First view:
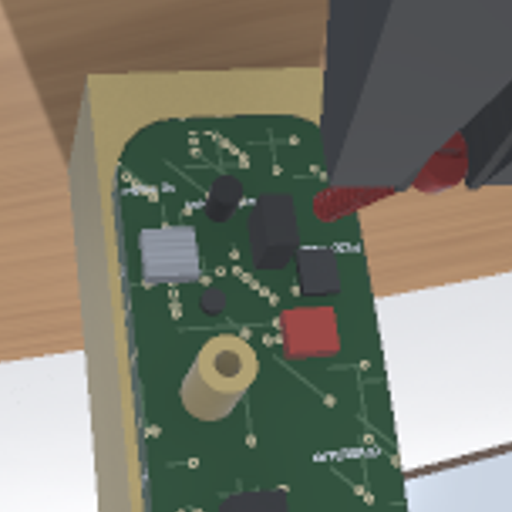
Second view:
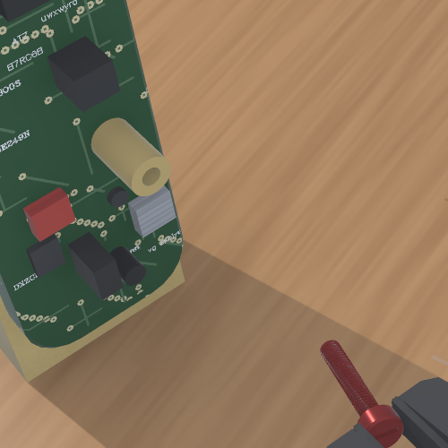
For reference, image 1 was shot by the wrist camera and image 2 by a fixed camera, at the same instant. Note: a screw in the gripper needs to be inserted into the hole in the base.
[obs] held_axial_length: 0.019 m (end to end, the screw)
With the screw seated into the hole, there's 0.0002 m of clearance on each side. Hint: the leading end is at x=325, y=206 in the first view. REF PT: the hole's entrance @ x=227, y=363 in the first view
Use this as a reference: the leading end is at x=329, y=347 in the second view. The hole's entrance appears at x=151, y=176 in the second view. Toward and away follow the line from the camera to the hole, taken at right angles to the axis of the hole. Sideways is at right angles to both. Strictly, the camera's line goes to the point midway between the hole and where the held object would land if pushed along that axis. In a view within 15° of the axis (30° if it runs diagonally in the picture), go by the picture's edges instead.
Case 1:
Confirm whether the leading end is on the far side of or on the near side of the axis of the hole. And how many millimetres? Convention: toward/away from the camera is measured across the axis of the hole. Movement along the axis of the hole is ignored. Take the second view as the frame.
0.0 mm

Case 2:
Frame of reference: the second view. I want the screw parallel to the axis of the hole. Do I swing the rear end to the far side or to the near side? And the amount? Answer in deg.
Far side, 17°

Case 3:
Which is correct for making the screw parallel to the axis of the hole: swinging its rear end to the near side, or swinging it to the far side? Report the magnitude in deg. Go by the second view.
Far side, 17°
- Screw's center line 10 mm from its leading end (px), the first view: x=385, y=179
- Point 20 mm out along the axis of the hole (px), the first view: x=264, y=305
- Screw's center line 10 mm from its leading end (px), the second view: x=357, y=392
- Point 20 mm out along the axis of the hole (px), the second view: x=224, y=246
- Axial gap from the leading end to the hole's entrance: 45.3 mm
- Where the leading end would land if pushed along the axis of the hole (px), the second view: x=151, y=176
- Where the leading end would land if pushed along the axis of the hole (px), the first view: x=227, y=363

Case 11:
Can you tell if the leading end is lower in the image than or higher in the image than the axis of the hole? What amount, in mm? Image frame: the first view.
0.0 mm

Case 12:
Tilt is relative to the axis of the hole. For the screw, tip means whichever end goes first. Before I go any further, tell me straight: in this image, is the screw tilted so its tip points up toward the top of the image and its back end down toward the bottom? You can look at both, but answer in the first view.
Yes

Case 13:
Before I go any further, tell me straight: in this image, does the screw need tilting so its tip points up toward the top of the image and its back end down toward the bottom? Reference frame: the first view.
No
